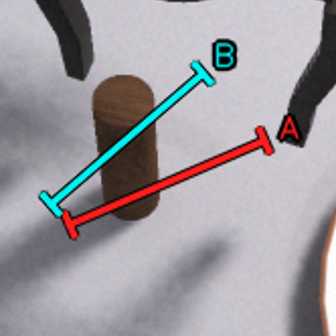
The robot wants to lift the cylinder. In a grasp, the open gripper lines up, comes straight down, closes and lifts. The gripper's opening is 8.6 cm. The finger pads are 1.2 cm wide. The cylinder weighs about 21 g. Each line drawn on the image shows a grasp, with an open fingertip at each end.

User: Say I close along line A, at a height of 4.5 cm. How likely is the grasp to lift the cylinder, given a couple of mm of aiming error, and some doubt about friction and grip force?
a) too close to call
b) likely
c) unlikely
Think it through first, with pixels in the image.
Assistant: Open fingertips: (69, 224) and (264, 140)
Way in: clear.
Between the pads: nothing. They close 0.7 cm to the side of it.
Answer: c
